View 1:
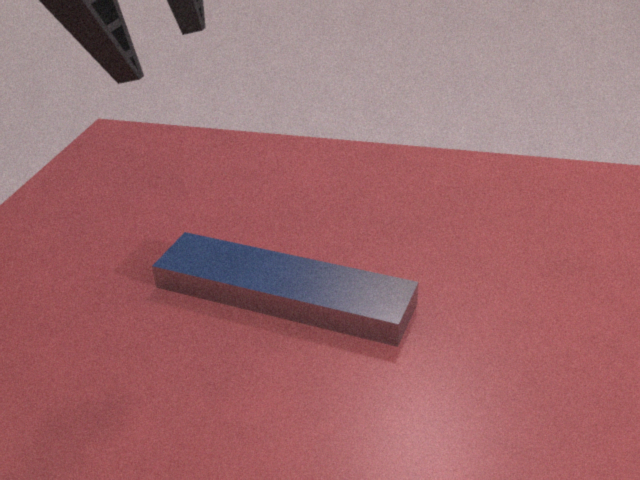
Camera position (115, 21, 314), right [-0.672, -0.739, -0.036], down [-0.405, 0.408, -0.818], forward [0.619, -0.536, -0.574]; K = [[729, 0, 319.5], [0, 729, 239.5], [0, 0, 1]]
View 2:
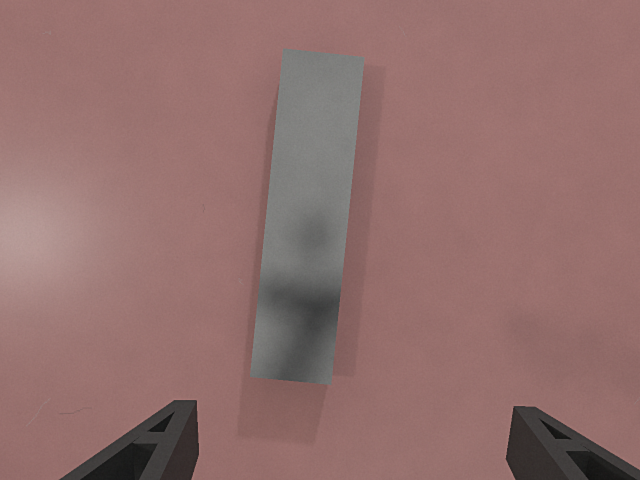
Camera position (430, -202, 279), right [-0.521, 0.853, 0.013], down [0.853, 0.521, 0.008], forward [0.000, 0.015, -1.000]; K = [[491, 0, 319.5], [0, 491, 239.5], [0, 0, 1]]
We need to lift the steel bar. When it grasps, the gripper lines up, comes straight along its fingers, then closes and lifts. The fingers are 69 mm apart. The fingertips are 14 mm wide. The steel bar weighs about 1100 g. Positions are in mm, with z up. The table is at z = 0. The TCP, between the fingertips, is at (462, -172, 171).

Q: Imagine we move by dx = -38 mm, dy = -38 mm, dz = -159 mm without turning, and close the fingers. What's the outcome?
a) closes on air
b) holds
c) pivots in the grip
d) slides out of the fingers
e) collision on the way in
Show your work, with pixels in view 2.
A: Open fingertips: (243, 217) and (370, 220)
Their height above the table: 12 mm
Way in: clear.
The fingers overlap it by 9 mm from their tips.
Width at the pads: 44 mm
Once gripped, the pads press on it about 5° from head-on.
Weight: about 1100 g
Center of mass: (307, 217)
The pads can hold that.
Answer: b
